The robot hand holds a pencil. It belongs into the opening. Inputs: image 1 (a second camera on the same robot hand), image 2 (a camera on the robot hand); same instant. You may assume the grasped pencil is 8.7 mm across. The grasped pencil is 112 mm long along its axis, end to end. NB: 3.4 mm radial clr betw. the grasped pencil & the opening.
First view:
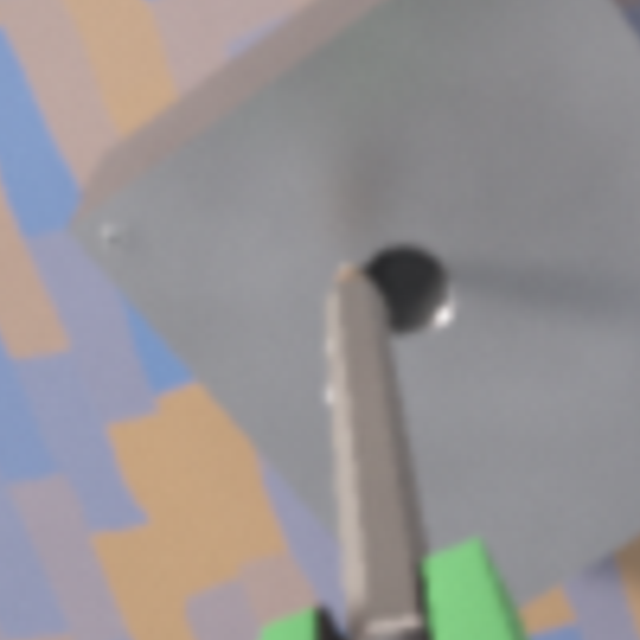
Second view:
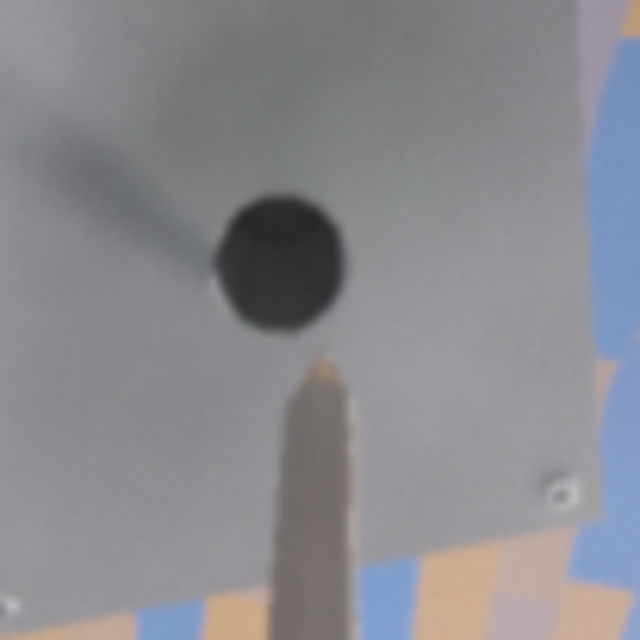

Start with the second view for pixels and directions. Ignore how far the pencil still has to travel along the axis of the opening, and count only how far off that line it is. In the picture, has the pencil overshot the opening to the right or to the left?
It has overshot to the right.
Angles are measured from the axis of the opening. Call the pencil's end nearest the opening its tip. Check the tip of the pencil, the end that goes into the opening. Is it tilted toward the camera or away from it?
Toward the camera
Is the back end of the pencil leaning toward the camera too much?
No
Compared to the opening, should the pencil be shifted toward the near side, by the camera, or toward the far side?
Toward the near side, 9.4 mm.
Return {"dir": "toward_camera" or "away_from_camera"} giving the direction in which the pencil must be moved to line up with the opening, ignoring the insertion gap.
{"dir": "toward_camera"}
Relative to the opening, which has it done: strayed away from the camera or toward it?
away
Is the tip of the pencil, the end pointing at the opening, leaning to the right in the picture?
Yes
